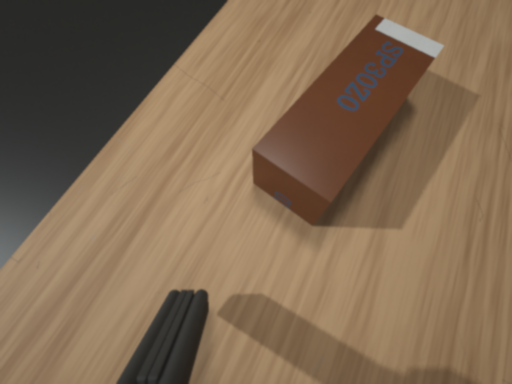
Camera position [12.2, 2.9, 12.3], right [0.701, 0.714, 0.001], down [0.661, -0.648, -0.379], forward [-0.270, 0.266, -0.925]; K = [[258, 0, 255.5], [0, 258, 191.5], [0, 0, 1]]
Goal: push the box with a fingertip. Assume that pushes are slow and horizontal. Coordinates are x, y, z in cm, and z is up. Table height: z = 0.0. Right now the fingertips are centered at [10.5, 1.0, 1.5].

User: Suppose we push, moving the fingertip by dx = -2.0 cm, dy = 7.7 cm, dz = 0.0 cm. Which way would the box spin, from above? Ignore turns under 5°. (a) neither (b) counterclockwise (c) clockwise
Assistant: c

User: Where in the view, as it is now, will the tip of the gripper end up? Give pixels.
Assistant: [287, 149]

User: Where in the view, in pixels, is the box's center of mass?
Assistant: [345, 116]

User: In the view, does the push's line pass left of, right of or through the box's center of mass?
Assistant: Left of it

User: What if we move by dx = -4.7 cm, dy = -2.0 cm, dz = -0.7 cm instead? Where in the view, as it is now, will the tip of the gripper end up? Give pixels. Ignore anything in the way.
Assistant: [89, 252]
